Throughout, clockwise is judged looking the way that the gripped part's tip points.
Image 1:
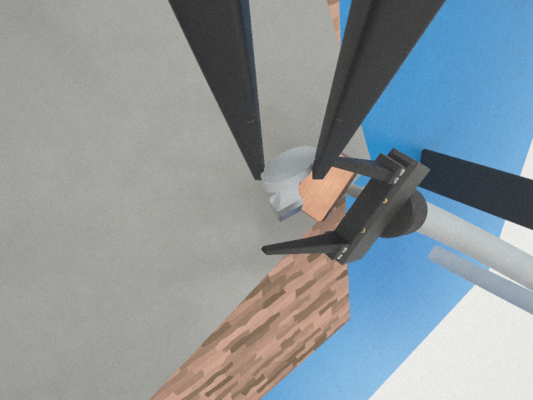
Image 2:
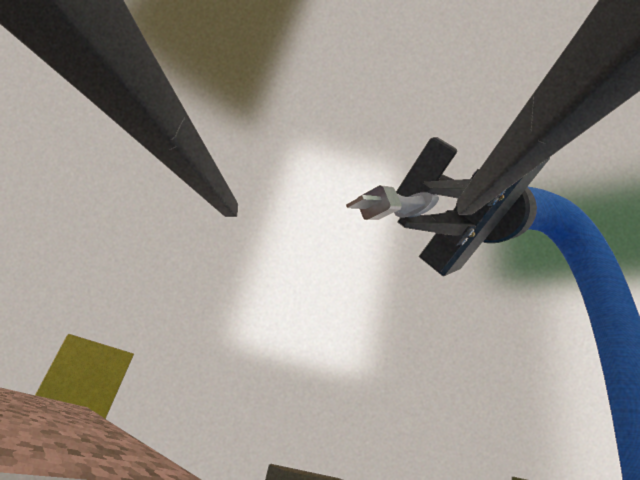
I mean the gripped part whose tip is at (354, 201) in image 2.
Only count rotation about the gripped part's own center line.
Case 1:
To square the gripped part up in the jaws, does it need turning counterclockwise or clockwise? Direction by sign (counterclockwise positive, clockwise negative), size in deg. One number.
-30

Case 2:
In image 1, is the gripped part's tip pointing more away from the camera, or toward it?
away
